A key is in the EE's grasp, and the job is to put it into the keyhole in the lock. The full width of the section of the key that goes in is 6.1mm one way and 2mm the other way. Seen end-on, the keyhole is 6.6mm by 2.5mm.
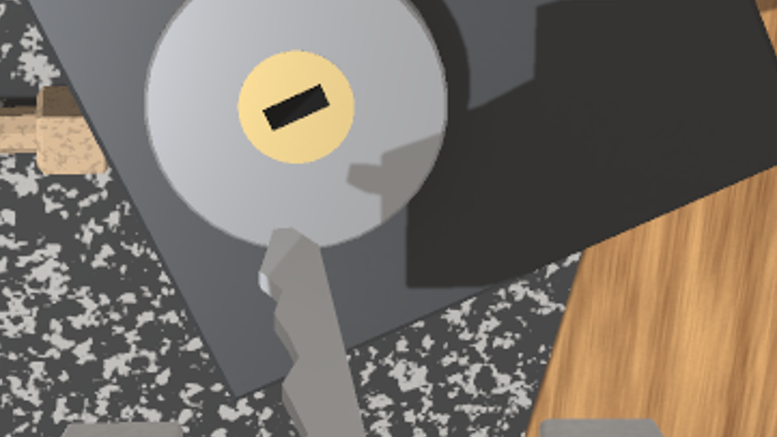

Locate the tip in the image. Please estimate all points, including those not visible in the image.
(282, 236)
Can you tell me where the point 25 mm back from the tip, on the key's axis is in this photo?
(323, 423)
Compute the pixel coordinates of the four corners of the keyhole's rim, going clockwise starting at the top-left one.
(262, 109), (320, 83), (330, 105), (272, 131)
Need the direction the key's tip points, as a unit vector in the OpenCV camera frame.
[-0.18, -0.57, 0.81]
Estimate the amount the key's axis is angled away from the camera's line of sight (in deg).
39.9°
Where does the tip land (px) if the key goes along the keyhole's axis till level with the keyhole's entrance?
(284, 193)
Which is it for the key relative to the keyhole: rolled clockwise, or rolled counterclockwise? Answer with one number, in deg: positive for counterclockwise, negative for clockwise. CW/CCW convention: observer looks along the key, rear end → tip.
-24.1
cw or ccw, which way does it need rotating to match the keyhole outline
ccw
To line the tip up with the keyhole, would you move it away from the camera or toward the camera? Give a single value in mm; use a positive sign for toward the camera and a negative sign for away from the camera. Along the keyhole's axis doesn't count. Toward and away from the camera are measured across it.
9
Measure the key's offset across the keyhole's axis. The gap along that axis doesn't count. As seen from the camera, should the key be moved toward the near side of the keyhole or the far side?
near
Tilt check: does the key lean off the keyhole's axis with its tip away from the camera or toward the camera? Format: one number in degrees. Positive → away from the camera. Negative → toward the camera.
-19.7
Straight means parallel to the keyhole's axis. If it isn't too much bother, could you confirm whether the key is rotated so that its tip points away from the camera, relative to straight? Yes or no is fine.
No
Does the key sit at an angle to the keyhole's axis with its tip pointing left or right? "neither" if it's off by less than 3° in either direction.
Left
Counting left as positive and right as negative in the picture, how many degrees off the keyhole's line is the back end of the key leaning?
-9.4°
